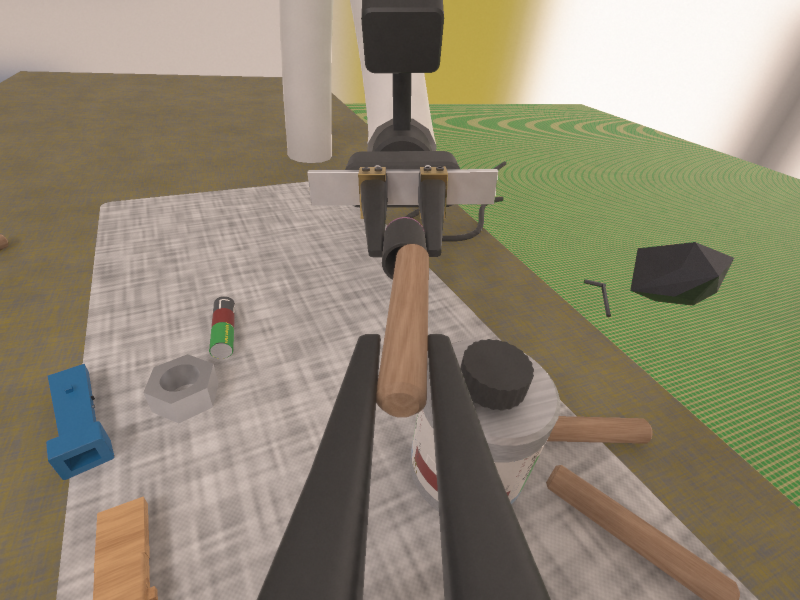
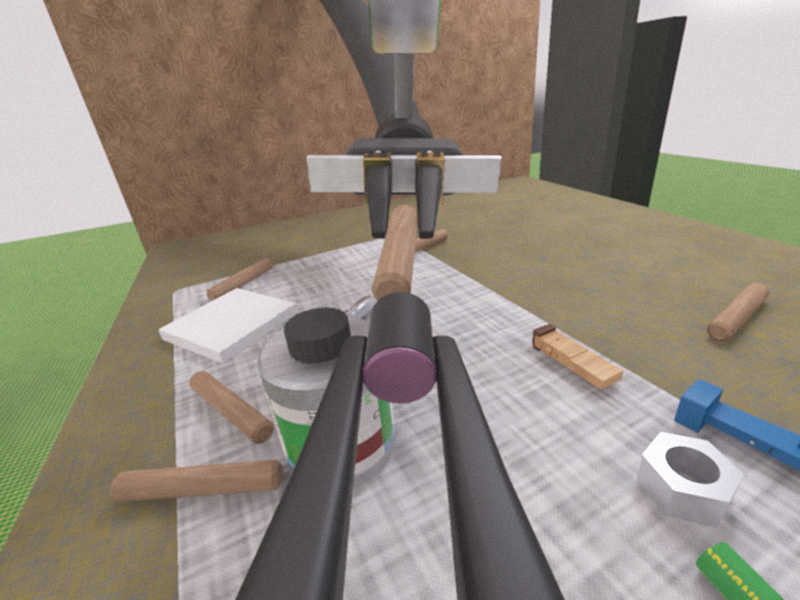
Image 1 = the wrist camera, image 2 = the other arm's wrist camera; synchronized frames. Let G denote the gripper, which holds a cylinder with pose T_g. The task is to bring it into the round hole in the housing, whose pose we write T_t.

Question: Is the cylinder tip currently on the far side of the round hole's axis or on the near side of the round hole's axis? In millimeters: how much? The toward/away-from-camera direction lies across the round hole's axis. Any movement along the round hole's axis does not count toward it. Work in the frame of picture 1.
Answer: 6.3 mm to the near side

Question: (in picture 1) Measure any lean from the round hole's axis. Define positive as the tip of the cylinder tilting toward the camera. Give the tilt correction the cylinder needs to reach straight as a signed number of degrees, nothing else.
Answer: -2

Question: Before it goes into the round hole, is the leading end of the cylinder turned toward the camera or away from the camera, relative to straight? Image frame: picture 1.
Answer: toward

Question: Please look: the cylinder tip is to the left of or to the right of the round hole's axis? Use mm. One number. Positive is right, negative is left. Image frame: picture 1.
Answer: 3.7

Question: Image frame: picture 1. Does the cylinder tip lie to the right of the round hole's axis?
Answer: yes

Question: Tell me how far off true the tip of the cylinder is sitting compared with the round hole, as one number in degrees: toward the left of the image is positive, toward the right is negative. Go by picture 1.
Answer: -3°

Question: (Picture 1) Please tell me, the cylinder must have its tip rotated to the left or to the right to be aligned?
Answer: To the left.

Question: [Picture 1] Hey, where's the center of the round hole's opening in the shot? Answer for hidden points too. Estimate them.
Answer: [404, 263]

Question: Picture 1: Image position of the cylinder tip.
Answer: [412, 256]

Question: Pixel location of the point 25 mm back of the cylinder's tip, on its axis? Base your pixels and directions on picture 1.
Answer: [410, 288]

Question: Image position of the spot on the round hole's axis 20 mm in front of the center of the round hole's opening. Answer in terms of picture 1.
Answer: [404, 286]

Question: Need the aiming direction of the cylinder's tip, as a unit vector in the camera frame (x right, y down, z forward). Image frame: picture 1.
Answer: [0.07, -0.58, 0.81]

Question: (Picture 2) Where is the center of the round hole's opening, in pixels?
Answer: [400, 316]

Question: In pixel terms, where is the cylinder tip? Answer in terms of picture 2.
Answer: [390, 292]

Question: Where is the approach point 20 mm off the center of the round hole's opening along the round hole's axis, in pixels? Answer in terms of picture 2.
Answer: [401, 287]

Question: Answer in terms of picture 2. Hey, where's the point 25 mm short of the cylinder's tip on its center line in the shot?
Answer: [396, 262]

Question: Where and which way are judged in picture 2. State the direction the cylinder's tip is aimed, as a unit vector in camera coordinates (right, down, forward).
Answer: [-0.07, 0.50, -0.86]

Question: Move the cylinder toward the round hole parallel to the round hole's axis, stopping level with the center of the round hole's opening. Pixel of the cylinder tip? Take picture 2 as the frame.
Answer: [390, 301]

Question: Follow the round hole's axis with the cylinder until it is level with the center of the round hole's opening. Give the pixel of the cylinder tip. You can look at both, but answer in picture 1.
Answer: [412, 250]
